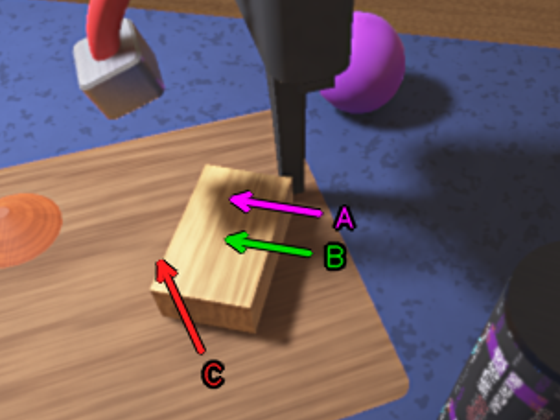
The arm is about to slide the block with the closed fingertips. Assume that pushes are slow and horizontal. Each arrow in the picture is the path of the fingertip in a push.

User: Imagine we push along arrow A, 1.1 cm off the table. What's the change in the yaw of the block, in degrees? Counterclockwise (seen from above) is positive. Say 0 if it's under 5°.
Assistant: 36
